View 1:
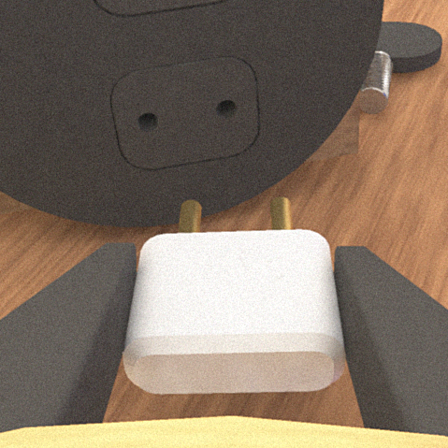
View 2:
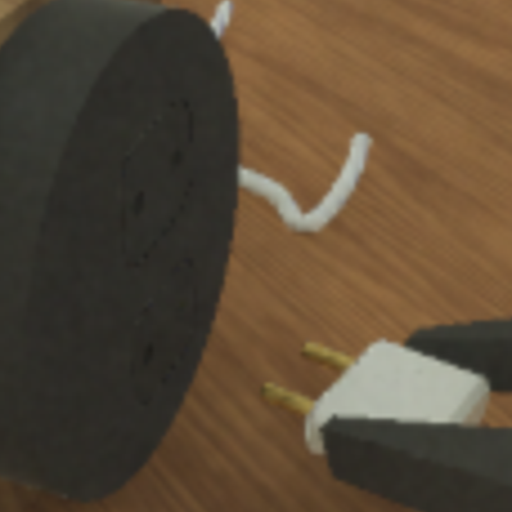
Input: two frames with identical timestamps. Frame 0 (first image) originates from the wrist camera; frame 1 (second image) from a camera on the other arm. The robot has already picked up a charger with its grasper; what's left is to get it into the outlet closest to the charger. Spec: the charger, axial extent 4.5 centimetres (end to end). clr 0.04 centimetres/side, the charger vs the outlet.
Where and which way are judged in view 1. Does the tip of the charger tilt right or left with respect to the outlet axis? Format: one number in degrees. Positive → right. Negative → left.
11
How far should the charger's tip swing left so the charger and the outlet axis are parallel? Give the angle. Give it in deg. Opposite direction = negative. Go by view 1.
11
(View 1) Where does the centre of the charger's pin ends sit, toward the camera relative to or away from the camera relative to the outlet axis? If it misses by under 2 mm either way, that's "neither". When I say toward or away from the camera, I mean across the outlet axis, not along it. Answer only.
Away
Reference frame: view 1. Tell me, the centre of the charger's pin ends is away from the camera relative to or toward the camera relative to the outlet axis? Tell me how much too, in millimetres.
Away, 7.7 mm
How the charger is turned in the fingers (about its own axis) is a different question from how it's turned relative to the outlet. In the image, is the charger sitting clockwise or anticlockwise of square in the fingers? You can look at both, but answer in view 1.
anticlockwise
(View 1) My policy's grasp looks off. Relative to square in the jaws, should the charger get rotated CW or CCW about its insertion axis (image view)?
CW
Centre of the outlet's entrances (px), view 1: (187, 115)
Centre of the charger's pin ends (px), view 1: (235, 205)
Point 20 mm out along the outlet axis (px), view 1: (200, 161)
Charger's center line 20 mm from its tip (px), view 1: (234, 268)
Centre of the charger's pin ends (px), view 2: (284, 369)
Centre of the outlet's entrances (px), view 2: (165, 332)
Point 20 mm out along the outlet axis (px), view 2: (243, 352)
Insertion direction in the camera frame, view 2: [-0.92, -0.27, 0.29]
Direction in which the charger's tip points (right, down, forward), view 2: [-0.82, -0.38, 0.42]
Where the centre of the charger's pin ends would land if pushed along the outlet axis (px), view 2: (175, 341)
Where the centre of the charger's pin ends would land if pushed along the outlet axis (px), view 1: (213, 136)
